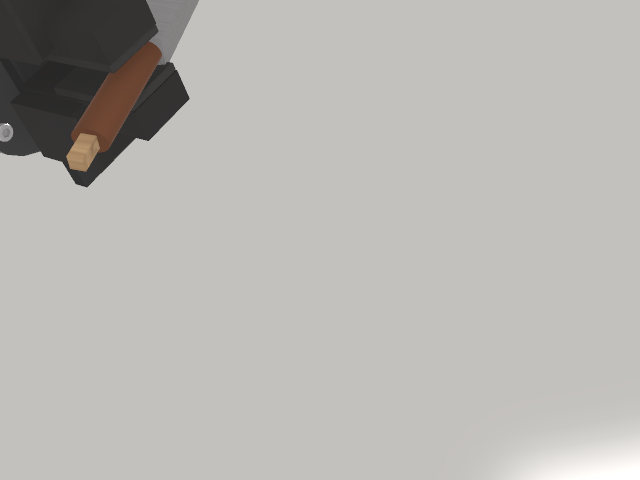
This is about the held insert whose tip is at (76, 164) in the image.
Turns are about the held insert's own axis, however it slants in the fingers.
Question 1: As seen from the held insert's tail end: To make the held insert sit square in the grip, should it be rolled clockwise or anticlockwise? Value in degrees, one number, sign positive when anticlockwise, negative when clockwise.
-15
